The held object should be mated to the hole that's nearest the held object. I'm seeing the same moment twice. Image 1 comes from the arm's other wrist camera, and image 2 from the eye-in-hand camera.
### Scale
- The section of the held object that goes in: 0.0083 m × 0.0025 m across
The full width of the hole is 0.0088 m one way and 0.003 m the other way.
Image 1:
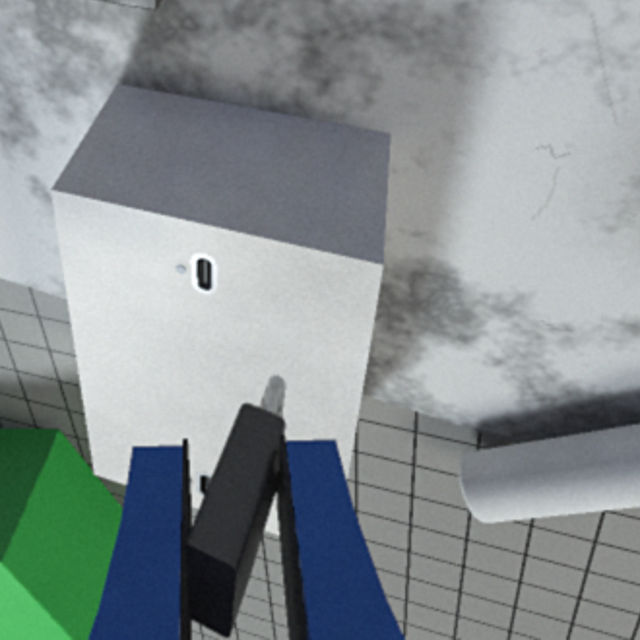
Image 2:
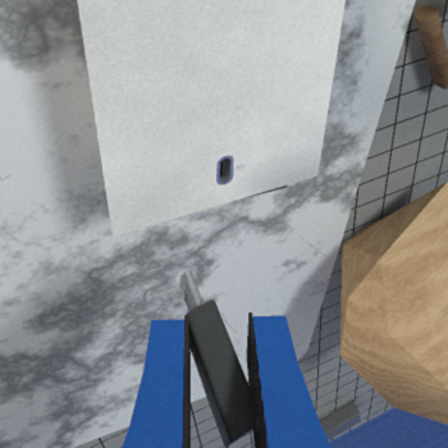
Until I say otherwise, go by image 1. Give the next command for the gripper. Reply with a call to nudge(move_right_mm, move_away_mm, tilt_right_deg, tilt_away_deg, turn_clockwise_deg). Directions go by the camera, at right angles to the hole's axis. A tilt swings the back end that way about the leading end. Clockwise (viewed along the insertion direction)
nudge(-15.8, 6.8, 9, 13, 1)
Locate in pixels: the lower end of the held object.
(276, 397)
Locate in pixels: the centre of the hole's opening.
(204, 274)
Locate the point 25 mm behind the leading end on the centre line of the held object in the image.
(211, 579)
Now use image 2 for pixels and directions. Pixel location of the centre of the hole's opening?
(225, 170)
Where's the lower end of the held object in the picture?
(184, 277)
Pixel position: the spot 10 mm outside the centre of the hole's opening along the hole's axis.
(239, 203)
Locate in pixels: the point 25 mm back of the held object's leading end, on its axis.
(240, 426)
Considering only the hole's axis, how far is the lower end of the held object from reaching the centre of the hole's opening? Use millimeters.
19.8 mm
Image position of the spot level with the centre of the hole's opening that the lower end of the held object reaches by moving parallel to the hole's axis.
(163, 200)
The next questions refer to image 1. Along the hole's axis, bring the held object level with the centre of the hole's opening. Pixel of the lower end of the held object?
(297, 279)
